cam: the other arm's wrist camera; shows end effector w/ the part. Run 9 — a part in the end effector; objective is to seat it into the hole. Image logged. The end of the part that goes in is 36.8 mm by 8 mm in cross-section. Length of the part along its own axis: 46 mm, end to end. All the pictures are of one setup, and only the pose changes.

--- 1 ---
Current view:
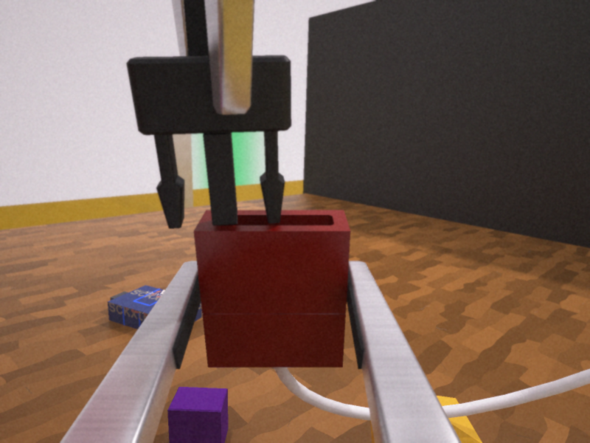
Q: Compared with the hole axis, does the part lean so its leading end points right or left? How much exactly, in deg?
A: Right, 1 degree

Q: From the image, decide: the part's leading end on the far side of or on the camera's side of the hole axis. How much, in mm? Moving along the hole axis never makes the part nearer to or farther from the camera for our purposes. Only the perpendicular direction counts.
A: Camera's side, 1.2 mm

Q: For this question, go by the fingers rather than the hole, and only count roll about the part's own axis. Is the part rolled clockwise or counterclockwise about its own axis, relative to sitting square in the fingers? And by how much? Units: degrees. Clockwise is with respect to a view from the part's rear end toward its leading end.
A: Clockwise, 24 degrees
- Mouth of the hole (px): (273, 220)

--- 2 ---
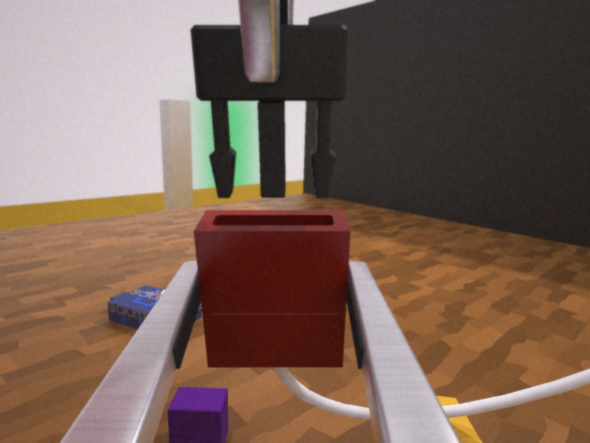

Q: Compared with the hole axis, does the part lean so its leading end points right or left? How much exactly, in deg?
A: 0 degrees

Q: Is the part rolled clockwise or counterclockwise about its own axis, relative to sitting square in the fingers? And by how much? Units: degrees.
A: Counterclockwise, 8 degrees
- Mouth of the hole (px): (273, 220)
